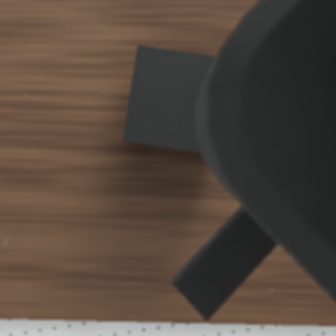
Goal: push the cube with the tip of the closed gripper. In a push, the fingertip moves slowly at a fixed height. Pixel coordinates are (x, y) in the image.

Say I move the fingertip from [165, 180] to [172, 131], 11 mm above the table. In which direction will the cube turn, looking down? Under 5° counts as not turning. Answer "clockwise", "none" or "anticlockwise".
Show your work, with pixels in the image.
In the image, it goes mostly up.
The center of mass is at [177, 101].
The push's line passes through the center of mass.
Pushing up, through the center of mass, slides it with almost no turn.
Answer: none
